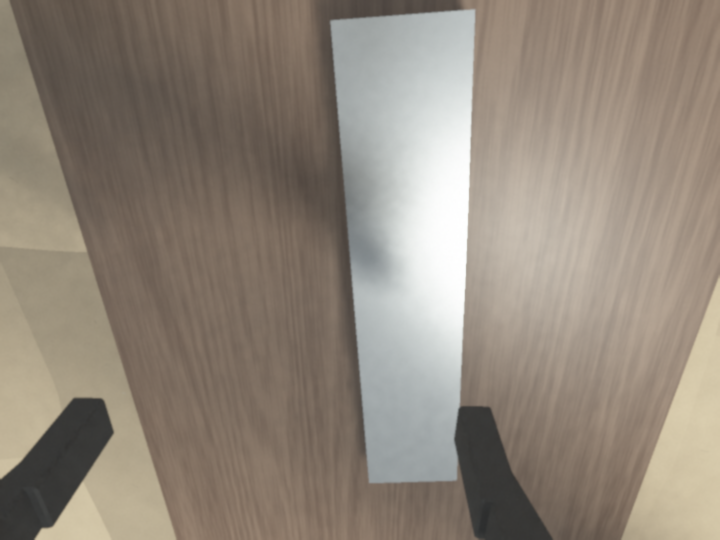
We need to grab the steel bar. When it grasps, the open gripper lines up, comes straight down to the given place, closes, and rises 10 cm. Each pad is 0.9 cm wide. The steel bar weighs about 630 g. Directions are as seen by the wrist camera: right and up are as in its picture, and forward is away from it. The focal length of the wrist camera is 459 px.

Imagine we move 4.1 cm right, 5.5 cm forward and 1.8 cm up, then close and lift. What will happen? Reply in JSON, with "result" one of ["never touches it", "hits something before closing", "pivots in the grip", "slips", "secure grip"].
{"result": "secure grip"}
